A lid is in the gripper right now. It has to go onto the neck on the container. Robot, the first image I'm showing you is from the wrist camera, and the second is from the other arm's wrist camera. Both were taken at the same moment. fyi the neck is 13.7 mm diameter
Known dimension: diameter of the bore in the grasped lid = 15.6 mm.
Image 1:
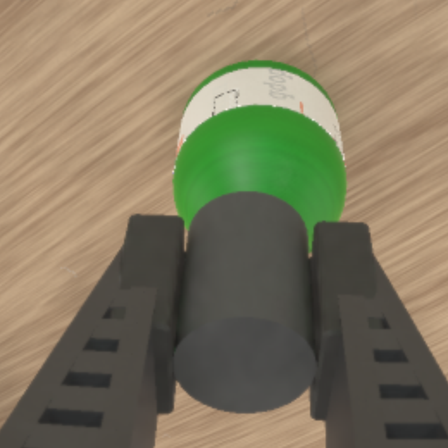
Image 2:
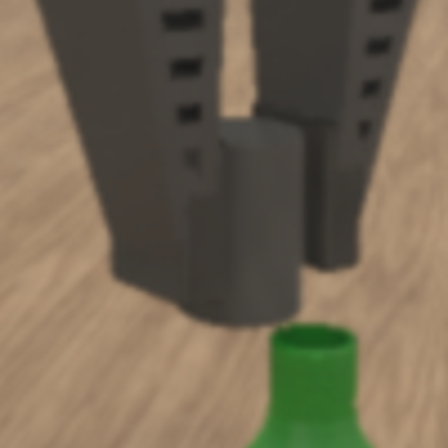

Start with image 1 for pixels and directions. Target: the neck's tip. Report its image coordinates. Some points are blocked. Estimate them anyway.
(259, 300)

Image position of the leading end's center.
(247, 239)

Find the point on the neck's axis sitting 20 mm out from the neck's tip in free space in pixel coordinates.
(257, 390)

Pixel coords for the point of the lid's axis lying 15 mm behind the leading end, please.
(246, 304)

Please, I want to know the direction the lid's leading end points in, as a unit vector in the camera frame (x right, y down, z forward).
[0.06, -0.62, 0.79]

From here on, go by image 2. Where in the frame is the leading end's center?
(239, 308)

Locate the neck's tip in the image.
(313, 336)

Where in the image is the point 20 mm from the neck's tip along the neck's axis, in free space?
(315, 206)

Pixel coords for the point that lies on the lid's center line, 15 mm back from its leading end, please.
(238, 212)

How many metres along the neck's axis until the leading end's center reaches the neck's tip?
0.0011 m

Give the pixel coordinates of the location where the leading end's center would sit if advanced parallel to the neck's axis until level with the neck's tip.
(239, 314)

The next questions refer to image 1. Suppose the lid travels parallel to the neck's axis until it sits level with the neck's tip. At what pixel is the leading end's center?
(247, 234)

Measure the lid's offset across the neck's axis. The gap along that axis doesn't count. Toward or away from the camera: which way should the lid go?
Away from the camera

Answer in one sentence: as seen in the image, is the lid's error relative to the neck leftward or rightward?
Its error is leftward.

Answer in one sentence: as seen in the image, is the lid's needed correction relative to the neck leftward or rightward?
Its needed correction is rightward.

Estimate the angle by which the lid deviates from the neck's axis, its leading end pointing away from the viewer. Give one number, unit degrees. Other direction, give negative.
0

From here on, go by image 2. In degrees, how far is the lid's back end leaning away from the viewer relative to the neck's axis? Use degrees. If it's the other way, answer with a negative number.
0
